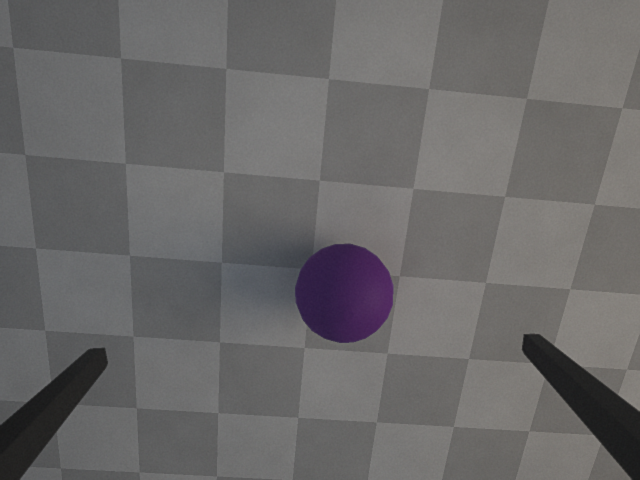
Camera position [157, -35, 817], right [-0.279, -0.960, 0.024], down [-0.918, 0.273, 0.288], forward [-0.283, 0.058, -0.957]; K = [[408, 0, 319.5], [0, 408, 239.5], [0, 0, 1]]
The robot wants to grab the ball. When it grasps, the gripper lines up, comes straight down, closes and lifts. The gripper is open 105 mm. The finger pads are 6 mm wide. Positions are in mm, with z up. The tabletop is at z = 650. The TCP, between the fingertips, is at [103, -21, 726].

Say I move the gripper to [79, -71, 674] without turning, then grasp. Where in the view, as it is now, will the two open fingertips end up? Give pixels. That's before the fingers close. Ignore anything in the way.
[319, 296] and [591, 288]

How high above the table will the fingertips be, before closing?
24 mm

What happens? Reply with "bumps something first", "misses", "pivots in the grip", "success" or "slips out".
bumps something first
